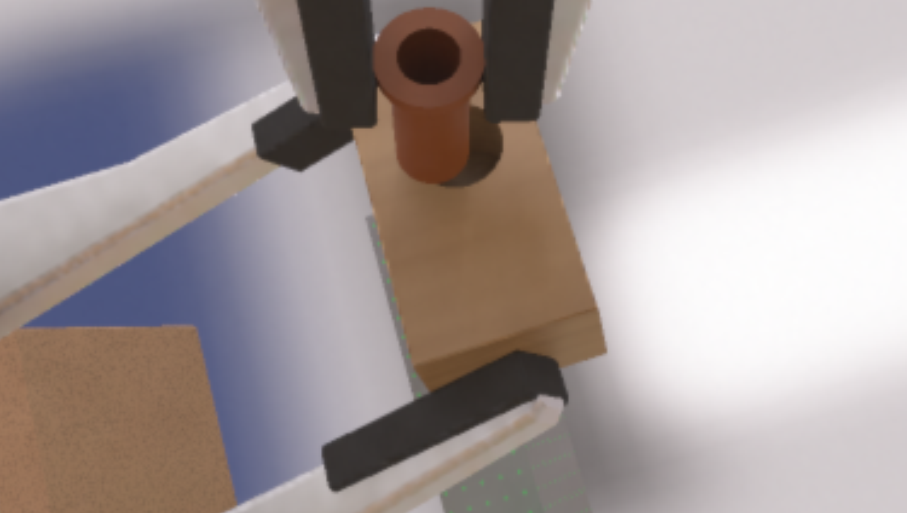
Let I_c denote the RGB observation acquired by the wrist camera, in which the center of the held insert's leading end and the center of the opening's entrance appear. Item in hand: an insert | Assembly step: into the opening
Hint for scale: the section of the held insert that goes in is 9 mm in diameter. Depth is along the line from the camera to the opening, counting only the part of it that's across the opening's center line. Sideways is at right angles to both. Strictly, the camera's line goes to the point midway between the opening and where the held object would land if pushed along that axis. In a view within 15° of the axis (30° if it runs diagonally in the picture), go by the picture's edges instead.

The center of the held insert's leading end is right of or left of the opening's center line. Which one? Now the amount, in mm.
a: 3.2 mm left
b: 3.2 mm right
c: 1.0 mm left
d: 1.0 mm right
a
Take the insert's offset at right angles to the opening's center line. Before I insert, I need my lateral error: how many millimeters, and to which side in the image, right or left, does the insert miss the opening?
3.2 mm, left
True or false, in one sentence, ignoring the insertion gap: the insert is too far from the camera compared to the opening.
False, it is not too far from the camera.
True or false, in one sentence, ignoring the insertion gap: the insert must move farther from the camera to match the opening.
True, it must move farther from the camera.
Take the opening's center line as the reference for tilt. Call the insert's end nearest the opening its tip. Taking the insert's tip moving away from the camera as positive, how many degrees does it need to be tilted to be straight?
-3°
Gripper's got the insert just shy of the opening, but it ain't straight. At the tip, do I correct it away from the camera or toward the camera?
Toward
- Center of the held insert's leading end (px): [432, 150]
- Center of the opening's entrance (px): [457, 145]
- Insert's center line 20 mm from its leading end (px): [429, 75]
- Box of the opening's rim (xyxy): [412, 103, 503, 187]
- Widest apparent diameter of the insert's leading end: 73 px
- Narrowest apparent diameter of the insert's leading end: 66 px
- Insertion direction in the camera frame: [0.13, 0.46, 0.88]
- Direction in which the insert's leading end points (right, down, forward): [-0.03, 0.46, 0.89]
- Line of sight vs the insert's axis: 24 degrees
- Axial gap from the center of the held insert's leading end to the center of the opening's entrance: 3.7 mm
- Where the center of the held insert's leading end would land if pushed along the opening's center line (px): [437, 162]
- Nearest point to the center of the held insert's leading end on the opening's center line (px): [453, 132]
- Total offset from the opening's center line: 3.4 mm
